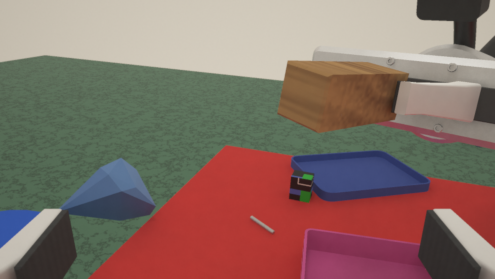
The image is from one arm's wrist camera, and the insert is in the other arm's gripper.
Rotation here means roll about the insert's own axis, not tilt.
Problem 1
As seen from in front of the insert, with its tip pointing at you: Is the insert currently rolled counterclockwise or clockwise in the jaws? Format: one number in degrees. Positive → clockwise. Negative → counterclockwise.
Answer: 7
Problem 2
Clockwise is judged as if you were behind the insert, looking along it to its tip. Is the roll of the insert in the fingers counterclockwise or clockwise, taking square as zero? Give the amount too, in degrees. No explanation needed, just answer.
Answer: 7 degrees counterclockwise
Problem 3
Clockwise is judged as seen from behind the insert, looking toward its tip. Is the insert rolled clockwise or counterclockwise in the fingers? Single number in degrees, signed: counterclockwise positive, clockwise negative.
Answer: 7
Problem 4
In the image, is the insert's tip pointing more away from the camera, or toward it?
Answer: Toward
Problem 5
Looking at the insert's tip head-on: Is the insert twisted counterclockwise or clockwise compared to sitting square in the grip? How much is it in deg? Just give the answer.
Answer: 7 degrees clockwise
